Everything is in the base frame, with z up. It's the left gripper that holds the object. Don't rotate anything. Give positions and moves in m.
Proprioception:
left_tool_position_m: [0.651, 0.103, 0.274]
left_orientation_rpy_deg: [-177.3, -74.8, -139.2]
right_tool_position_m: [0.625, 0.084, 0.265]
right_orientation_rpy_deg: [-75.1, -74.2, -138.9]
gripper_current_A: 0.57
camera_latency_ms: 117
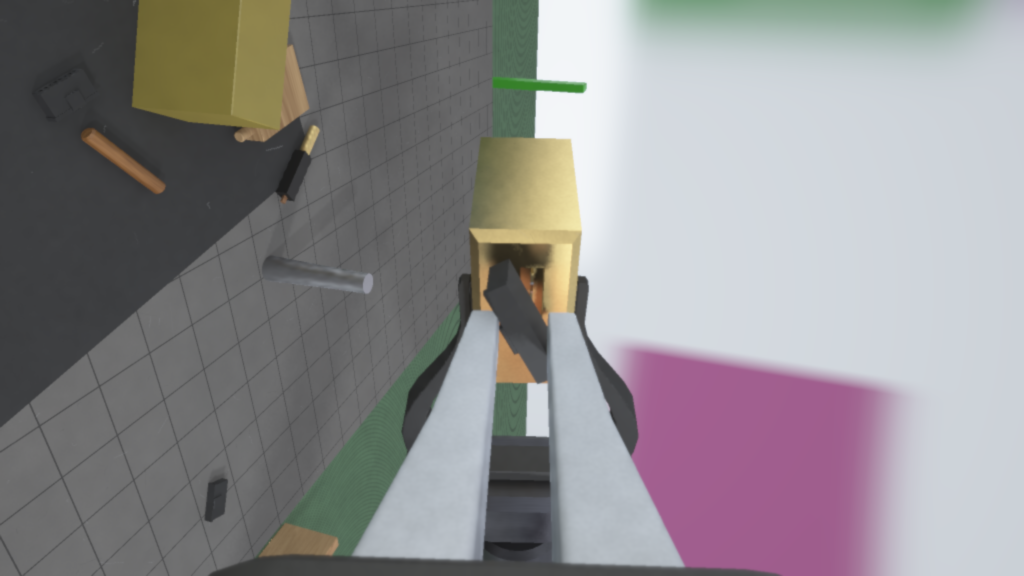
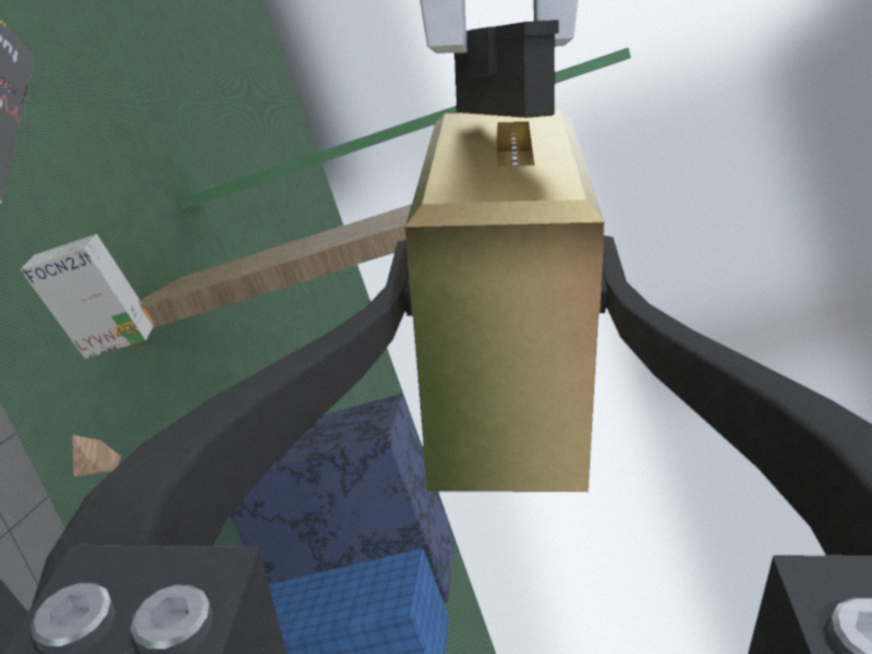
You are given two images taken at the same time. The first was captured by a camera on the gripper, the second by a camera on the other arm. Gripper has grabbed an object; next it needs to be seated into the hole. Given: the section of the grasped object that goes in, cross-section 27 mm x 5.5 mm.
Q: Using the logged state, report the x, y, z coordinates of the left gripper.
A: [0.651, 0.103, 0.274]
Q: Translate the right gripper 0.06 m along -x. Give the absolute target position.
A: [0.565, 0.084, 0.265]
